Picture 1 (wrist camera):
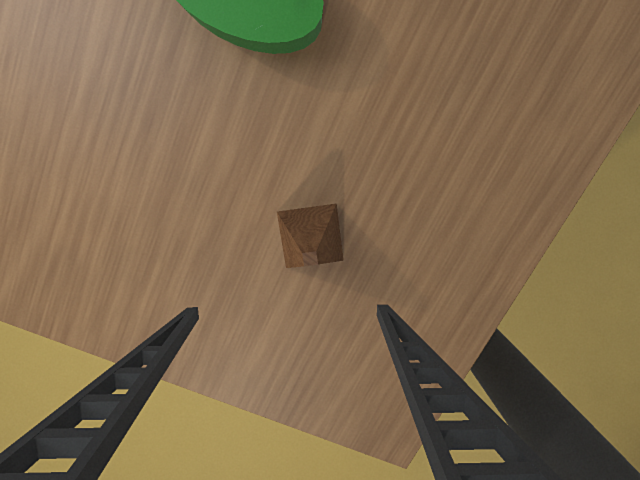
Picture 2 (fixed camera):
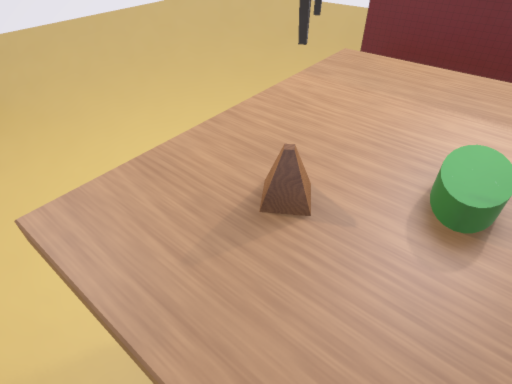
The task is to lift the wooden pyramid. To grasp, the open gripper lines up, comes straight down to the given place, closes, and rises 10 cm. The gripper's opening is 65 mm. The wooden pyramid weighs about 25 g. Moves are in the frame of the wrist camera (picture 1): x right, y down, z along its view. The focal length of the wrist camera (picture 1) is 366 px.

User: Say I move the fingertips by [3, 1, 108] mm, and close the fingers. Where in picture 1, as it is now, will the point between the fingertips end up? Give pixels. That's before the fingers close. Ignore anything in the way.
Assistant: [306, 281]

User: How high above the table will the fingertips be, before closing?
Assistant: 34 mm

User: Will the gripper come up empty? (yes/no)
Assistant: yes
